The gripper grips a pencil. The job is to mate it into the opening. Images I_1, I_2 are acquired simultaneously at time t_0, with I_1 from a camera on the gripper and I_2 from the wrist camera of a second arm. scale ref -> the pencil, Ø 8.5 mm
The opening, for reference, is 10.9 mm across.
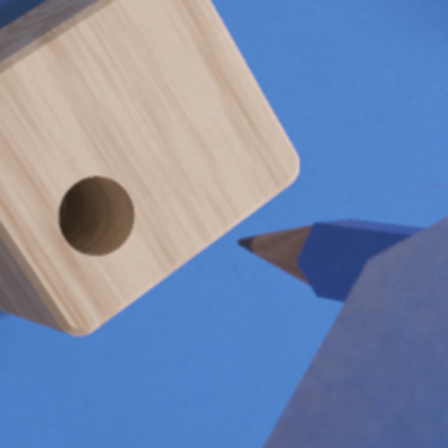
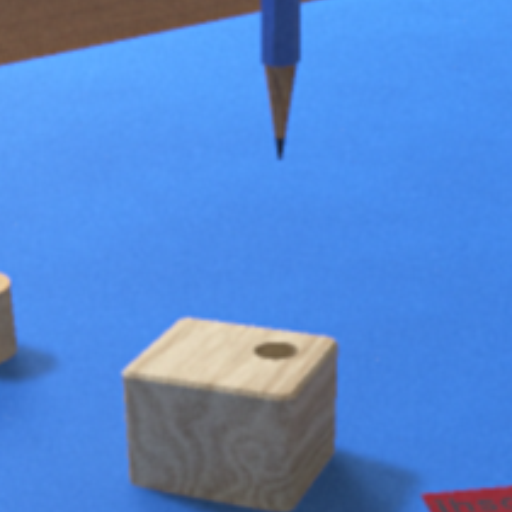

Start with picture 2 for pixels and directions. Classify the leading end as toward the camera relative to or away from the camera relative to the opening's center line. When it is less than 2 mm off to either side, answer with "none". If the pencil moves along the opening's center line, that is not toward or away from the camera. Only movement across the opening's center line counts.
none
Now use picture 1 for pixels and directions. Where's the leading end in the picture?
[240, 242]
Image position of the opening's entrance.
[96, 216]
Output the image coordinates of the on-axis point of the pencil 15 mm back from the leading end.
[307, 253]
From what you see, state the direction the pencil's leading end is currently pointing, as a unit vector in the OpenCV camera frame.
[-0.55, -0.09, 0.83]
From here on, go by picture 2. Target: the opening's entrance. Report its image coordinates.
[276, 350]
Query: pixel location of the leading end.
[280, 160]
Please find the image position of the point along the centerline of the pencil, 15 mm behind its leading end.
[280, 88]
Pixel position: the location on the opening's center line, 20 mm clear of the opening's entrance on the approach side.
[276, 269]
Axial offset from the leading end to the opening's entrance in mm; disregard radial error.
45 mm
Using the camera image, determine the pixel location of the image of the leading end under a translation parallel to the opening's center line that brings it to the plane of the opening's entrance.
[279, 351]
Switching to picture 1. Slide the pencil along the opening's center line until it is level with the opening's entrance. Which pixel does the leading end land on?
[90, 218]
